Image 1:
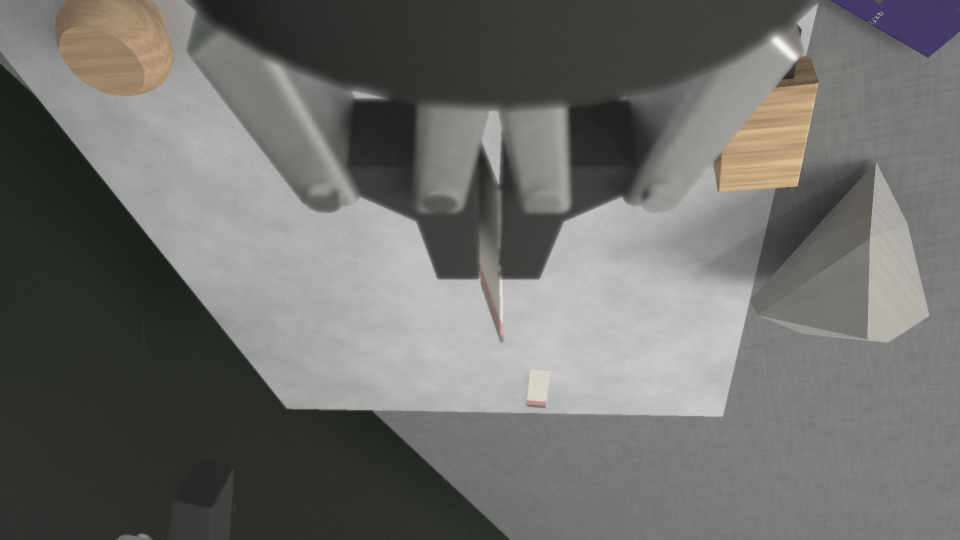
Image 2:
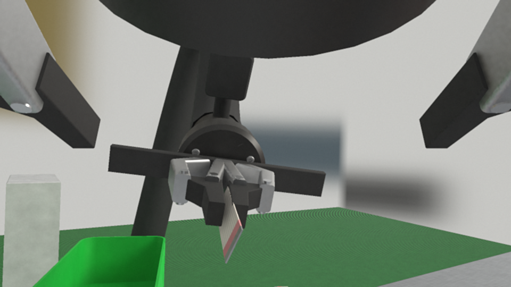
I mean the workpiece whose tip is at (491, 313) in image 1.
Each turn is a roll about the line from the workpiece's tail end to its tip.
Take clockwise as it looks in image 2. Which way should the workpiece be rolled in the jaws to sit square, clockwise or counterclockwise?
Counterclockwise
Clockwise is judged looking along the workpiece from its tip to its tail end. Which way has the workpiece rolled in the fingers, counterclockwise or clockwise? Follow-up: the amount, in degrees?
17 degrees clockwise
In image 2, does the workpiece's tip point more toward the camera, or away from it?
Toward
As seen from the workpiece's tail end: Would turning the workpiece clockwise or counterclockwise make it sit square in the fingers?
Clockwise
